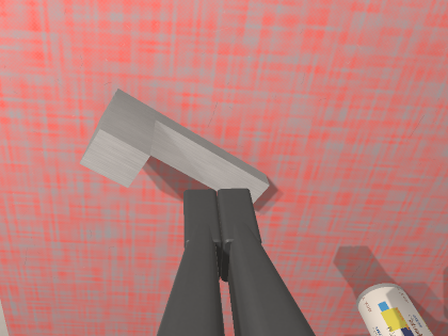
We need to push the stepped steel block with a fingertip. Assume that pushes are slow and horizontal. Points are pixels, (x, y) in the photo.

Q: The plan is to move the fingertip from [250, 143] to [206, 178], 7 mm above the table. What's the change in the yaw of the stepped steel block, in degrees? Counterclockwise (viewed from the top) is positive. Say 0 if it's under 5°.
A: -28

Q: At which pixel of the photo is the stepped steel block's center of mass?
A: [161, 147]

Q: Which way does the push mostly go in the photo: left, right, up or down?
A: left
